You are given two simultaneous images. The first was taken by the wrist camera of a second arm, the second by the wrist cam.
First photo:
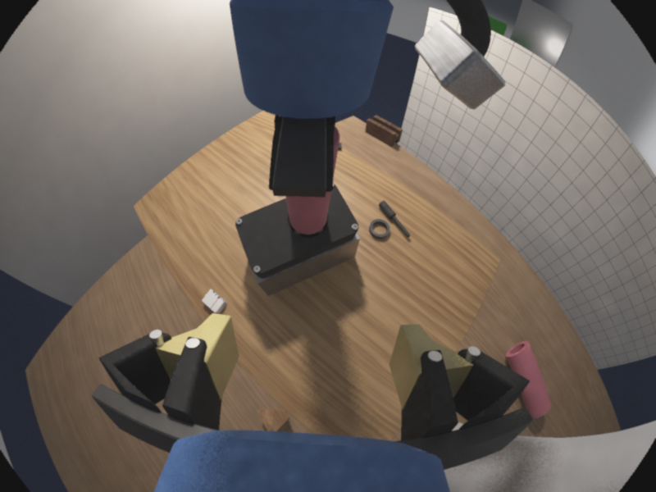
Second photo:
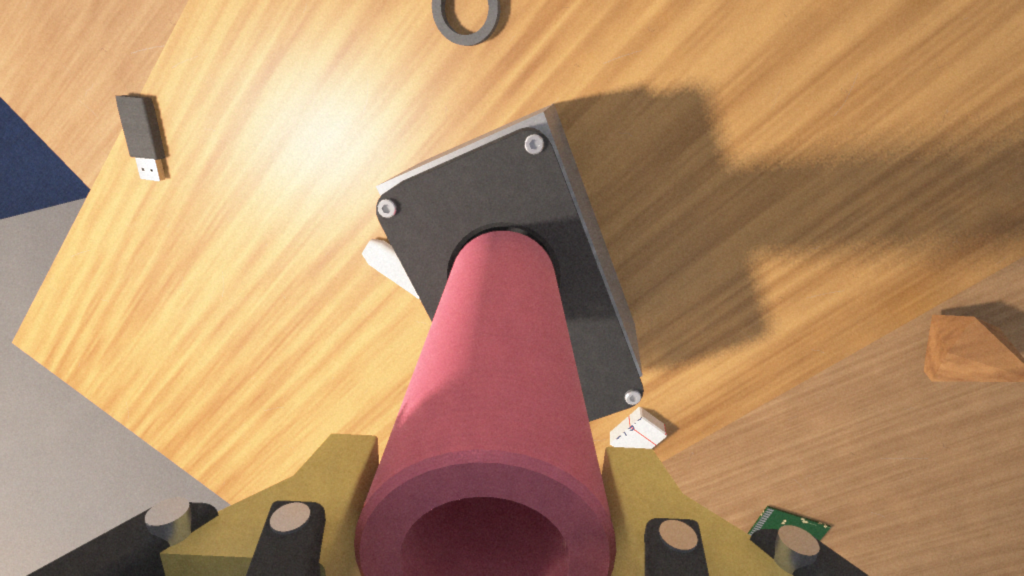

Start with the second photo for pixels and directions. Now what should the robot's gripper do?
It's lined up and straight, so guide it straight in.
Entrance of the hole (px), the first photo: (308, 218)
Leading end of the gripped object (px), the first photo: (308, 217)
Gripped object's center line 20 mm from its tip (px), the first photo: (308, 207)
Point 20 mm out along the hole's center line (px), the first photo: (308, 209)
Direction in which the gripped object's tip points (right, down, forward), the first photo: [-0.06, 0.30, 0.95]
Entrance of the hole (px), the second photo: (503, 278)
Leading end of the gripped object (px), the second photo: (503, 281)
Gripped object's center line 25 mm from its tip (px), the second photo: (501, 308)
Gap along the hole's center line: 4 mm
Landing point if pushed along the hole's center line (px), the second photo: (503, 278)
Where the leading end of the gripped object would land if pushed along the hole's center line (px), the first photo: (308, 218)
